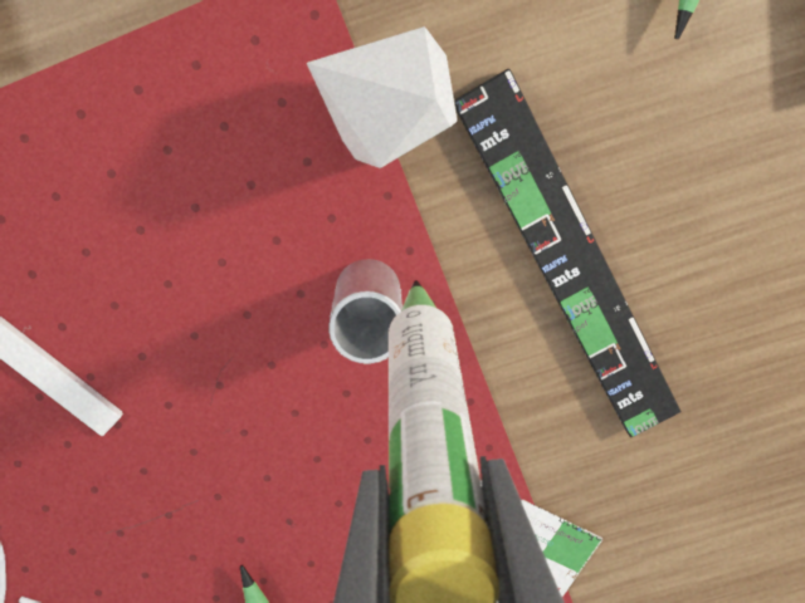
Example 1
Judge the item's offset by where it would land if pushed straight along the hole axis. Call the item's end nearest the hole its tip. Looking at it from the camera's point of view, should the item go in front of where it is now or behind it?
behind

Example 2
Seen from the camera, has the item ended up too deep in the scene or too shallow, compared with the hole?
Too shallow

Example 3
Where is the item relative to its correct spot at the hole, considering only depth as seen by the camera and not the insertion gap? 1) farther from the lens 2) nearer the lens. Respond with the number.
2

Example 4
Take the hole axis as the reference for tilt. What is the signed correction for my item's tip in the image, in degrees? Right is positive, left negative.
-2°

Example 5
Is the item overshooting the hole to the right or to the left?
right

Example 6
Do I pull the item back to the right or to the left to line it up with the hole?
left

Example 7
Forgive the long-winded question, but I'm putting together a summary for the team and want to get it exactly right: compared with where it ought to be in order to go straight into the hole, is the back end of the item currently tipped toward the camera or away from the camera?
Away

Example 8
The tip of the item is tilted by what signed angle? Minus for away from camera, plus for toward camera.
+7°
